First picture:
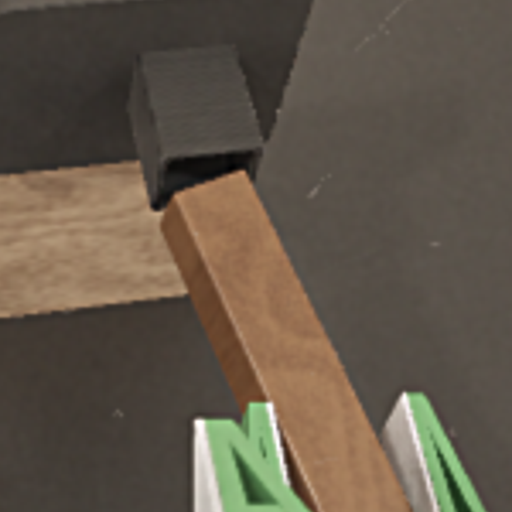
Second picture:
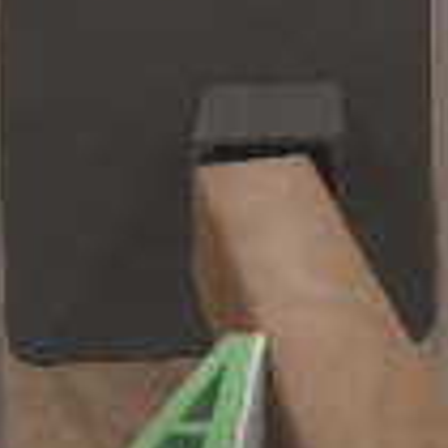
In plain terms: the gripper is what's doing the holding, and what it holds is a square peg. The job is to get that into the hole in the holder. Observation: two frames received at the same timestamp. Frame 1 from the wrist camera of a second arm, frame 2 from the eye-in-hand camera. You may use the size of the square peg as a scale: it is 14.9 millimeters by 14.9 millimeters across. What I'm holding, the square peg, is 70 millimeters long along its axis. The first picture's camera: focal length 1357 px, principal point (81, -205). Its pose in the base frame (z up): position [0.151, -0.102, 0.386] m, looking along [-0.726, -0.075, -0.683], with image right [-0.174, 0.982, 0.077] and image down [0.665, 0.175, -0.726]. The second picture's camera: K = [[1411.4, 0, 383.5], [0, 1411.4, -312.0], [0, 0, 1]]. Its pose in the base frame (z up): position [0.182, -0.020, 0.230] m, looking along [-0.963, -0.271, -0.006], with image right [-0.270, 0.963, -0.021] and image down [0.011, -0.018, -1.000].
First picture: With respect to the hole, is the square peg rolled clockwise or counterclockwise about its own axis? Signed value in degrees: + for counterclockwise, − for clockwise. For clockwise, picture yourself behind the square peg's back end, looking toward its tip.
-2

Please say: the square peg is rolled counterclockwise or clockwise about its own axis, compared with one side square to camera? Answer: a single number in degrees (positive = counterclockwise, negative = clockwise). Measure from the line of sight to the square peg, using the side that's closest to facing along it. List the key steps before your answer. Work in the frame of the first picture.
Across its tip, its midline runs from (165, 211) to (236, 185)
Square to the camera, that would run from (164, 216) to (237, 180)
So it's rolled about 21° clockwise
Final answer: -21

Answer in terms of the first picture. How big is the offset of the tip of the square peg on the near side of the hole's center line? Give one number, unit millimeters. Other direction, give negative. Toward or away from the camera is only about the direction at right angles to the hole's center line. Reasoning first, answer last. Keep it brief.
The first picture: tip at (201, 198), hole at (207, 179)
The second picture: tip at (251, 216), hole at (270, 210)
Let g be the gap along the axis, d the offset away from the first picture's camera, and s the offset to the right in the first picture
s ≈ -1.9 mm
In the first picture it looks 2.9 mm out along the axis: 0.88 g + 0.48 d = 2.9
In the second picture it looks 0.7 mm out along the axis: 0.35 g + 0.89 d - 0.3 s = 0.7
Solving: g = 4.1 mm, d = -1.5 mm
Final answer: 1.5

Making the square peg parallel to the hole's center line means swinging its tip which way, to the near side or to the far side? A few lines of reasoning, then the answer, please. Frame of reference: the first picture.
If it were straight, the square peg would be seen about 62° from end-on
It's seen about 74° from end-on
Its back end leans 74 - 62 = 12° to the far side, so its tip points to the near side
Final answer: far side

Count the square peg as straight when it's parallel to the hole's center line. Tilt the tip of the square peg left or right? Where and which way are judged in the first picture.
Right
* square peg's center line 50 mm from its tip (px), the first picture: (330, 474)
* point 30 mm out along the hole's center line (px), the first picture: (247, 334)
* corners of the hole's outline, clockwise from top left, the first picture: (169, 160), (256, 151), (242, 198), (159, 207)
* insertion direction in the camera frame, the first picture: [-0.17, -0.68, 0.71]
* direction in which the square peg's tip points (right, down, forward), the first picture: [-0.38, -0.75, 0.55]
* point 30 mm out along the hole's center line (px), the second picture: (266, 313)
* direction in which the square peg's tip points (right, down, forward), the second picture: [-0.30, -0.14, 0.94]
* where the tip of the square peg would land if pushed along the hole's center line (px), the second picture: (252, 204)
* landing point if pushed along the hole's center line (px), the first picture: (196, 178)
